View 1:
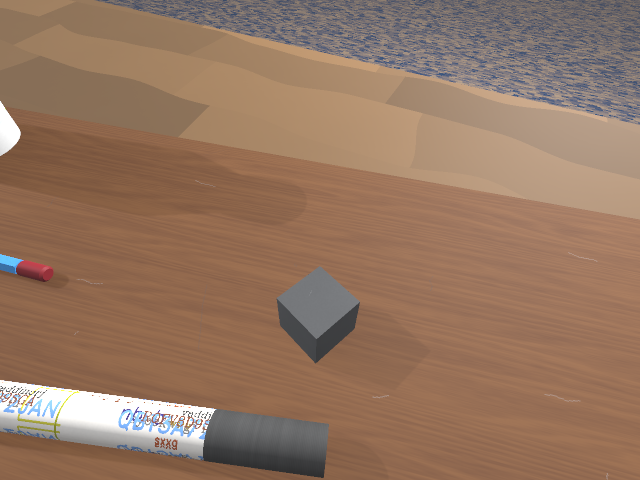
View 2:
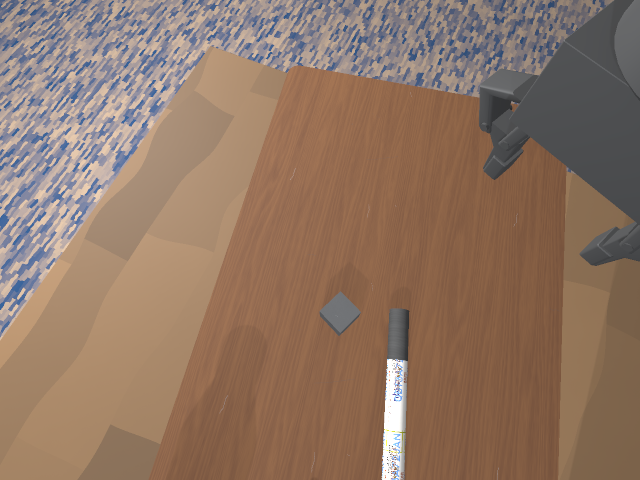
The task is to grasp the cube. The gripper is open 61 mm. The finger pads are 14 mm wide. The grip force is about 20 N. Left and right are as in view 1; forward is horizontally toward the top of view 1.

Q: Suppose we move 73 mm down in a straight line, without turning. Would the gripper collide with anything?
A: No
